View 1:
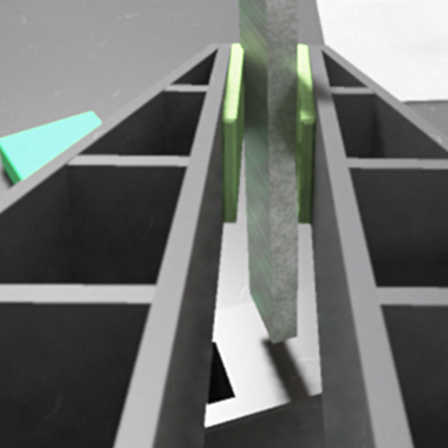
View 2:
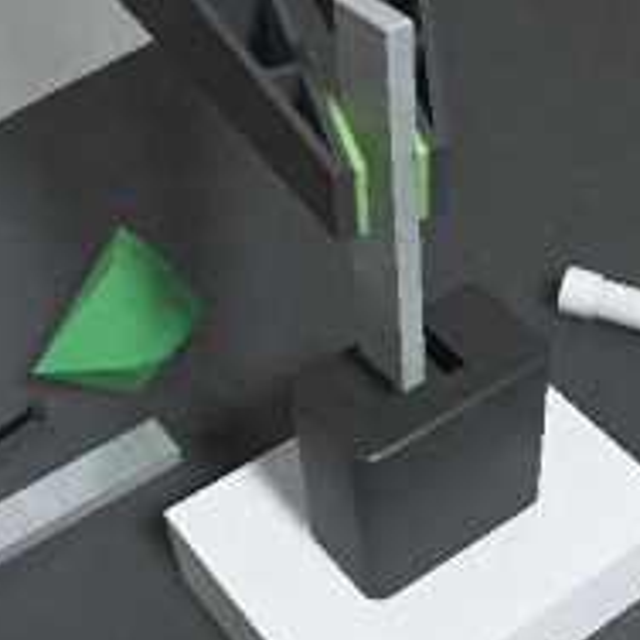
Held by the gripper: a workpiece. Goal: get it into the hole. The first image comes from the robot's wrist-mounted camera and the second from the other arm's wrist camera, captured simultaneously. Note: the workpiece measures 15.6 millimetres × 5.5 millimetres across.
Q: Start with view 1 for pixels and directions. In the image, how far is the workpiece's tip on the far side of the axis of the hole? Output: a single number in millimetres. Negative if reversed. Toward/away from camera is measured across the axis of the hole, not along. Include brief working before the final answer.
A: View 1: tip at (272, 314), hole at (212, 371)
View 2: tip at (392, 366), hole at (434, 349)
Let g be the gap along the axis, d the offset away from view 1's camera, and s the offset to the right in view 1
s ≈ 13.3 mm
In view 1 it looks 10.1 mm out along the axis: 0.67 g + 0.74 d - 0.04 s = 10.1
In view 2 it looks -3.6 mm out along the axis: 0.7 g - 0.66 d - 0.28 s = -3.6
Solving: g = 7.4 mm, d = 7.7 mm
Answer: 7.7
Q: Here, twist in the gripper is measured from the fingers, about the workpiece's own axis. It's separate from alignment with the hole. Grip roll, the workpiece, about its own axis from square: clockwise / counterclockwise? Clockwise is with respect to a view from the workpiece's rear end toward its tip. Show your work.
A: Across its tip, its midline runs from (260, 317) to (284, 311)
Square in the fingers, that would run from (259, 314) to (285, 314)
So it's rolled about 19° counterclockwise
Answer: counterclockwise
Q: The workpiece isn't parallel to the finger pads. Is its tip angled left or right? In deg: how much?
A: right, 2°
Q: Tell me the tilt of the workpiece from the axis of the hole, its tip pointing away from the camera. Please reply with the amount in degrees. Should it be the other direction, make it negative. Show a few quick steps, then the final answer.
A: Tip at (272, 314)
50 mm back along its center line: (269, 116)
If it were straight, that would be at (267, 114)
The difference has a component of 2.2 px toward the camera
At about 2.8 px/mm, that's 2.2 / 2.8 = 0.8 mm
Its rear end leans asin(0.8 / 50) = 1° that way, so its tip points away from the camera
Answer: 1
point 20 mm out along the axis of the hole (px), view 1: (206, 300)
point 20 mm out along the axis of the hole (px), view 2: (434, 283)
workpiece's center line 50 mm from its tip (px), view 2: (381, 180)
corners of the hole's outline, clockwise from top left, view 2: (403, 335), (423, 324), (467, 363), (446, 375)
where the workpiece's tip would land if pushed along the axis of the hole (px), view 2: (393, 390)
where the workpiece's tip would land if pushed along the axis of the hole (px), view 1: (273, 339)
